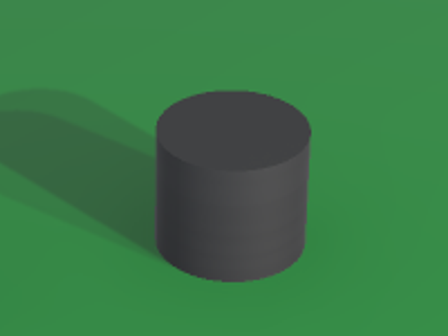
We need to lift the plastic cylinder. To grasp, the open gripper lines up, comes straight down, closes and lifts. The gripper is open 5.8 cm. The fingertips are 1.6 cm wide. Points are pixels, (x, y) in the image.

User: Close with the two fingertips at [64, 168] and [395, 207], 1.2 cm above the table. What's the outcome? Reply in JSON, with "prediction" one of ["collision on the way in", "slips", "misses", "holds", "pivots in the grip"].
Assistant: {"prediction": "holds"}
